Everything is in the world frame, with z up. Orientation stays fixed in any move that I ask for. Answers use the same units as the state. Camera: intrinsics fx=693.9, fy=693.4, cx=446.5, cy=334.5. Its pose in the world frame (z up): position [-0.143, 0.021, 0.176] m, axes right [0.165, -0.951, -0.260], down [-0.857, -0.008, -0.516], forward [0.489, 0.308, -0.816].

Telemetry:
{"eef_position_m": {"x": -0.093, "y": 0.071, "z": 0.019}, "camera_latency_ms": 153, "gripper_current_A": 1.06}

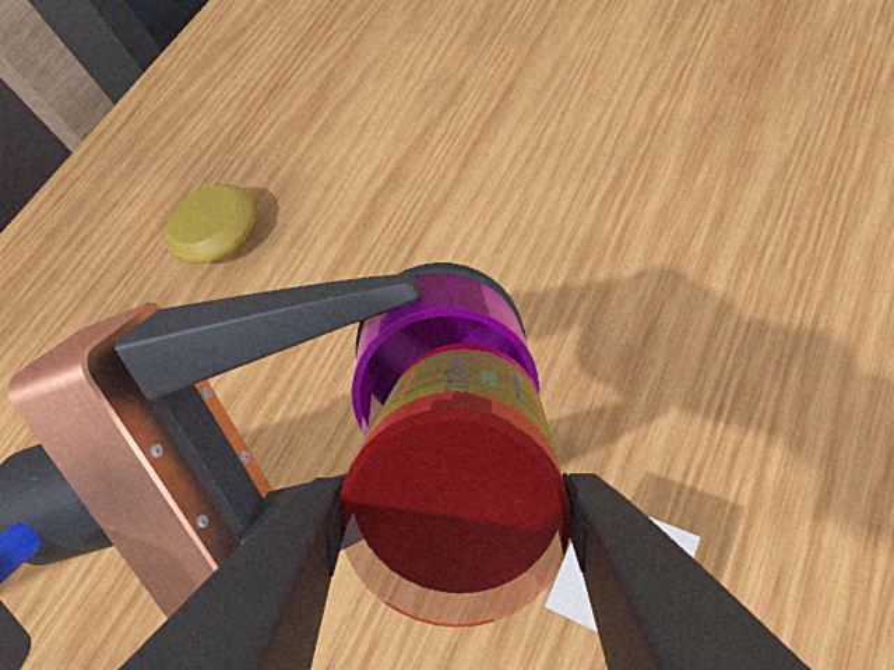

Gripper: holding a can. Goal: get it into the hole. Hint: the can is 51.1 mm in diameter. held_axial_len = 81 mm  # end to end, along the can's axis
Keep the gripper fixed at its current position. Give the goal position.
{"x": -0.093, "y": 0.071, "z": 0.019}
